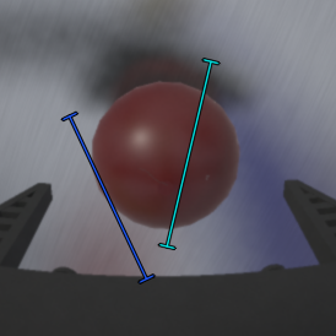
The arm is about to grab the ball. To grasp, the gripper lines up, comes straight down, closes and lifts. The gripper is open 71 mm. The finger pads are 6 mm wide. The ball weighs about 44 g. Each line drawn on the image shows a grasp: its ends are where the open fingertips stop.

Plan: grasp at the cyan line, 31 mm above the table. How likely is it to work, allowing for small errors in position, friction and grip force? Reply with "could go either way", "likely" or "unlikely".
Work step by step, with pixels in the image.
Open fingertips: [167, 246] and [211, 61]
Way in: clear.
The fingers overlap it by 20 mm from their tips.
Width at the pads: 48 mm
Once gripped, the pads press on it about 15° from head-on.
Weight: about 44 g
Center of mass: [165, 155], 7 mm horizontally from the middle of where it's gripped
The pads can hold that.
Answer: likely
